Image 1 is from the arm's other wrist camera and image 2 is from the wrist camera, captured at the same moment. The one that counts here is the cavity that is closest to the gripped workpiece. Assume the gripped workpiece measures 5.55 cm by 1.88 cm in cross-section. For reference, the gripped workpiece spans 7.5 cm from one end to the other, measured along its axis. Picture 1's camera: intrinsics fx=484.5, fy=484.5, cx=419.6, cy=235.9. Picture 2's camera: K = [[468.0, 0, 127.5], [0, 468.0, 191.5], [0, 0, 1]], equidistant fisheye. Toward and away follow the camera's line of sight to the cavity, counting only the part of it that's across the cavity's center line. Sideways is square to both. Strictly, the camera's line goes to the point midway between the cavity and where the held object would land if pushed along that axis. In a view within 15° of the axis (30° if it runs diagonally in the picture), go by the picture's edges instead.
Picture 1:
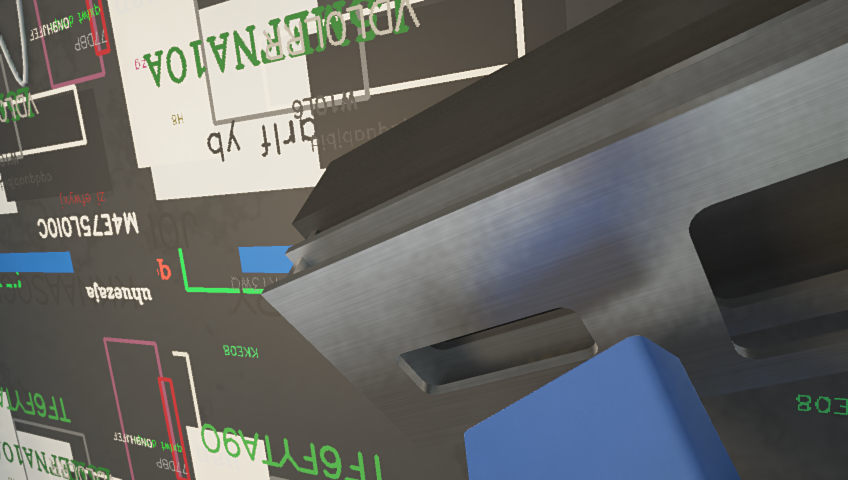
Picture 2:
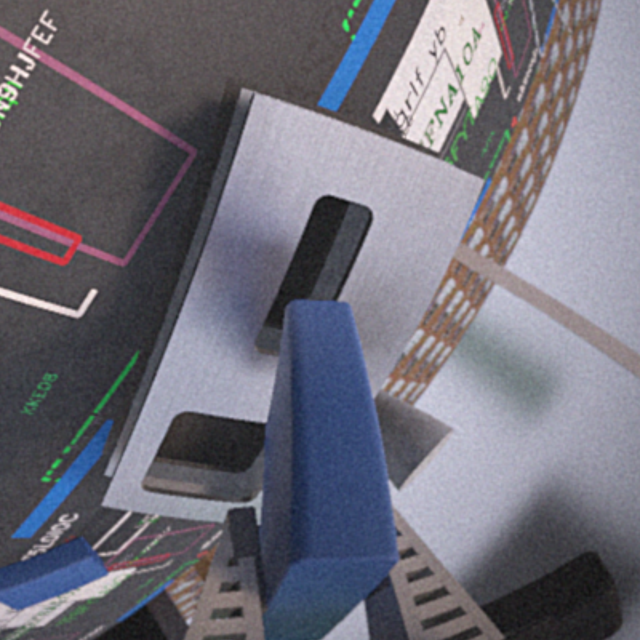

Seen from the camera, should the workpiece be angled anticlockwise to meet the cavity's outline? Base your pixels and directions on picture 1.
No

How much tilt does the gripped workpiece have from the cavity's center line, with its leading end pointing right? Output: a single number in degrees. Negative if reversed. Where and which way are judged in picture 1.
-11

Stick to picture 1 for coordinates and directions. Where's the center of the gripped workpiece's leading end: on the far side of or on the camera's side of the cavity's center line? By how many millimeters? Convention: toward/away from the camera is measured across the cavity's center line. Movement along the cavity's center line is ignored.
9 mm to the camera's side

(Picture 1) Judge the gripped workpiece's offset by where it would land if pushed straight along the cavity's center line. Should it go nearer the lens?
No

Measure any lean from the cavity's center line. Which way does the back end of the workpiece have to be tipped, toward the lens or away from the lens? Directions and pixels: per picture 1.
Toward the lens

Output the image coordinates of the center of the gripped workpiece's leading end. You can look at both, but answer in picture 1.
(562, 399)

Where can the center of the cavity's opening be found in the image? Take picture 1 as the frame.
(491, 356)

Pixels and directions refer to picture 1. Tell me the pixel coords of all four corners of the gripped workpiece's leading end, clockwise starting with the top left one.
(461, 433), (635, 332), (680, 360), (507, 449)

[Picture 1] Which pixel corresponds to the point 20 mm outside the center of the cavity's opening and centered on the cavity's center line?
(487, 415)

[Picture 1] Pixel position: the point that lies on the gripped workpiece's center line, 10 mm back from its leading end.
(573, 439)

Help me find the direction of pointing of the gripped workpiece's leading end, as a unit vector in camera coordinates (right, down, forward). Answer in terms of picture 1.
[-0.04, -0.67, 0.74]

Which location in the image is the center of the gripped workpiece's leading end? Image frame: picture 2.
(305, 374)

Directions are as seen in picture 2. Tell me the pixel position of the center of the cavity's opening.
(313, 284)

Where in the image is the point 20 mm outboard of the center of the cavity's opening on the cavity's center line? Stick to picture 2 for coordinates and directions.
(334, 317)

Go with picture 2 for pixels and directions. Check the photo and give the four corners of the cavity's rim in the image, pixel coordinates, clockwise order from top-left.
(318, 190), (378, 209), (306, 361), (249, 351)

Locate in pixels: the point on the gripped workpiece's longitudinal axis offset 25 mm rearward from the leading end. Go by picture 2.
(309, 436)

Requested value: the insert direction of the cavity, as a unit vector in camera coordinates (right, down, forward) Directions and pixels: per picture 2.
[0.04, -0.30, 0.95]

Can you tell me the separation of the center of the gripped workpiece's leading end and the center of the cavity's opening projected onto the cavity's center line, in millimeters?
20

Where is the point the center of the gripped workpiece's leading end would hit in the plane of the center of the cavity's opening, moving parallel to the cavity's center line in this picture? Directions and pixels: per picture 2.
(289, 337)

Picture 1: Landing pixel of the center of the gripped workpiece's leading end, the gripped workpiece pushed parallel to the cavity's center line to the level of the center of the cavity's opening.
(557, 337)
